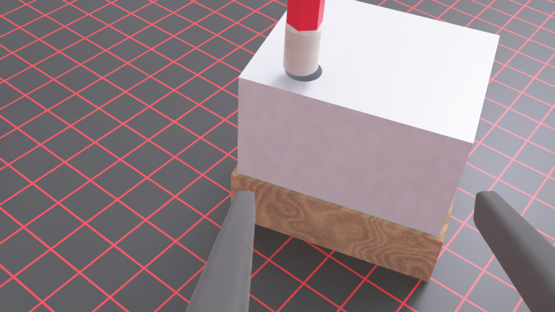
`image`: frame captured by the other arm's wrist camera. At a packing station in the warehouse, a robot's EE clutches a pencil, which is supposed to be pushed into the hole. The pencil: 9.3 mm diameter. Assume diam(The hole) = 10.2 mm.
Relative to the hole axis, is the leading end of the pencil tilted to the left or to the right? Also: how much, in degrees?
0°
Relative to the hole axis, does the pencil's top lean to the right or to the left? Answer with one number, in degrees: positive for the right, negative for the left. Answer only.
0
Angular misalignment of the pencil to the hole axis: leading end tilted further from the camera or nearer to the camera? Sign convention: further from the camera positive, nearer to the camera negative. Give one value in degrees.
0
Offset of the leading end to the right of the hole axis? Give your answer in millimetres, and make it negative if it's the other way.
-1
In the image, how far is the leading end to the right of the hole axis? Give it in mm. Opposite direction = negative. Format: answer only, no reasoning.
-1
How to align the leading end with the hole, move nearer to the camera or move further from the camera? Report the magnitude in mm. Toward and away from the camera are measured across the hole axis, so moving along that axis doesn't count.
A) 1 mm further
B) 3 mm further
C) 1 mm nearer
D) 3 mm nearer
B
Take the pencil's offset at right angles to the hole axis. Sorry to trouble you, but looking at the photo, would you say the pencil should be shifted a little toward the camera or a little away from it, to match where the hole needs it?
away
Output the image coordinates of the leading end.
[300, 67]
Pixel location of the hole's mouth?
[303, 69]
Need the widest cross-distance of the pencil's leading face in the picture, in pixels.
28
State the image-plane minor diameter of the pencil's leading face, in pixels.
16
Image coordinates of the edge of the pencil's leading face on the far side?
[300, 59]
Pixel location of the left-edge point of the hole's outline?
[284, 68]
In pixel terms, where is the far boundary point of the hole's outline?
[304, 58]
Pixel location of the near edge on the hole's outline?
[302, 81]
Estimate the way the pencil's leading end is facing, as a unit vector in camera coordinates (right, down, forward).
[-0.05, 0.71, 0.70]
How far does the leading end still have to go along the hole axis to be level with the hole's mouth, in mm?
3 mm
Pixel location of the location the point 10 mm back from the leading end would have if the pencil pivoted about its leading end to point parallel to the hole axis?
[303, 35]
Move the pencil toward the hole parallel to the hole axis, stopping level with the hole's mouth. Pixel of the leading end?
[299, 76]
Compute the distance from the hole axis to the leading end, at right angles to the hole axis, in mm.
3
